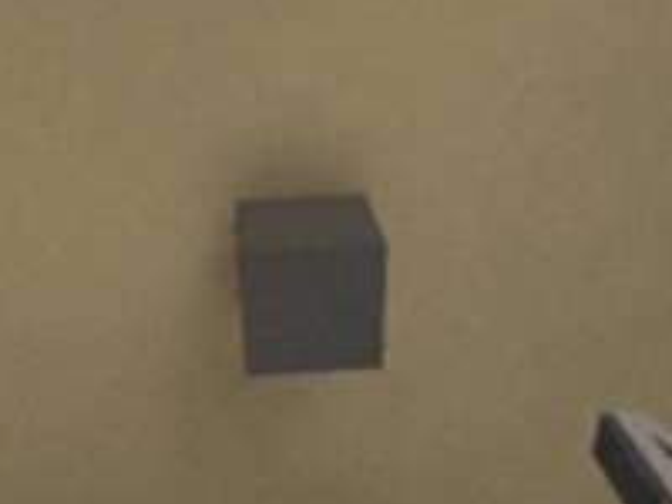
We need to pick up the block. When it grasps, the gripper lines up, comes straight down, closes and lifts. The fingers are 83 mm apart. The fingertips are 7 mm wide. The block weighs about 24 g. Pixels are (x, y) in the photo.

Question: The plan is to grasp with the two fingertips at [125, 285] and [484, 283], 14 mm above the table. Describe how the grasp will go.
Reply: It's held firmly, and lifts cleanly.
